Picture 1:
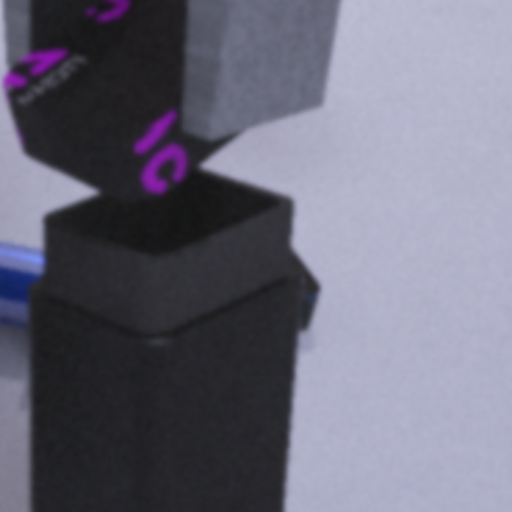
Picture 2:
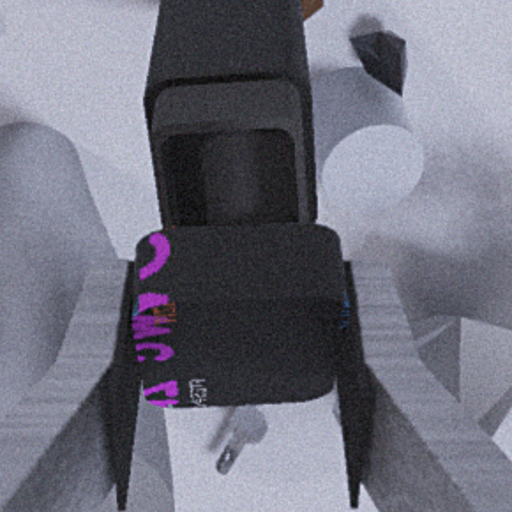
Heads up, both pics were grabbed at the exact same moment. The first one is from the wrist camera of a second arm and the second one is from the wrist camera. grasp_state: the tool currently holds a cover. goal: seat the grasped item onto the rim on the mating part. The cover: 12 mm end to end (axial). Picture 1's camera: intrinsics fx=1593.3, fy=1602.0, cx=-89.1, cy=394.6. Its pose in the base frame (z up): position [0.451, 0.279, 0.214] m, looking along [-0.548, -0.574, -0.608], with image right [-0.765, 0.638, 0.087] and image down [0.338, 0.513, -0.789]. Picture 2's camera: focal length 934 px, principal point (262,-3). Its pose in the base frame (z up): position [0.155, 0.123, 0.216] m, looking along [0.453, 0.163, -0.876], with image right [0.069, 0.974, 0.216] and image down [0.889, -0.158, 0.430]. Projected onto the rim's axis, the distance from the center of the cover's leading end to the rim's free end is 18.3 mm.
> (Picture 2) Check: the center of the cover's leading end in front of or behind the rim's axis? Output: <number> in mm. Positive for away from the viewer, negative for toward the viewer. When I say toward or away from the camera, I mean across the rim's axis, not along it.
2.5
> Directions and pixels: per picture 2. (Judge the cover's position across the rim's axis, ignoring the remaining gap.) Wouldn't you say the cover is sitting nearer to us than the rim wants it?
No
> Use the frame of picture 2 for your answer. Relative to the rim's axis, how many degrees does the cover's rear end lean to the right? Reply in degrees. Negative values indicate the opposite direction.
3
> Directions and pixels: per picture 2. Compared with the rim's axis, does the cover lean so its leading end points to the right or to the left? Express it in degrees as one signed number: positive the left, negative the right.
3
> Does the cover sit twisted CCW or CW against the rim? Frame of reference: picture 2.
It sits twisted 5° CW.
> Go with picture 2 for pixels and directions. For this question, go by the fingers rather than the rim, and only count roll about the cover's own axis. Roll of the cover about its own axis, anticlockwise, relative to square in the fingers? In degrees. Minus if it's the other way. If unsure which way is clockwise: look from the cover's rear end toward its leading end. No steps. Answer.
0
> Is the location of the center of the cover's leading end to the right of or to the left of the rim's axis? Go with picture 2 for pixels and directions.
Right
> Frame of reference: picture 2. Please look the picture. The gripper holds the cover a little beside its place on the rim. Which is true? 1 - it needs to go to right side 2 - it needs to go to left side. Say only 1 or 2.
2
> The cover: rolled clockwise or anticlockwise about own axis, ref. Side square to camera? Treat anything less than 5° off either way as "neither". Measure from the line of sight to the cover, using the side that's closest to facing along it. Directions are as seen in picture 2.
neither
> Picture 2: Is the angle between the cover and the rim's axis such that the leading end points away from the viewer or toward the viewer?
Toward
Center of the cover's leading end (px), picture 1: (165,107)
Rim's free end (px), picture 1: (168,210)
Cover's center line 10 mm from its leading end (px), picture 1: (153,53)
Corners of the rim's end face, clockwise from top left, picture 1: (31,218), (181,160), (305,201), (154,266)
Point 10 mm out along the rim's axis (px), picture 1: (171,151)
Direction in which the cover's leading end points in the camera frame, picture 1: [0.29, 0.70, 0.65]
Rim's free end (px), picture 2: (233,203)
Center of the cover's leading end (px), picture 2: (237,286)
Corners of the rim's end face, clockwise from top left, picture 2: (146,125), (301,115), (311,273), (170,282)
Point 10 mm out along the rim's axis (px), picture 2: (232,240)
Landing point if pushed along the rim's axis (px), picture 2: (238,213)
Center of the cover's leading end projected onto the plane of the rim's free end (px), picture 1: (161,215)
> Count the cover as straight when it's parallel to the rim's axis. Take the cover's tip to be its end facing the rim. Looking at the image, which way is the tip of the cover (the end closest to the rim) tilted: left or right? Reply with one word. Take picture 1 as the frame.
right
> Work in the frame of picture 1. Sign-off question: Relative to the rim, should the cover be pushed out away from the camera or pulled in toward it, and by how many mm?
Out away from the camera, 2.4 mm
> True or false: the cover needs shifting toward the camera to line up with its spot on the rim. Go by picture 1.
False
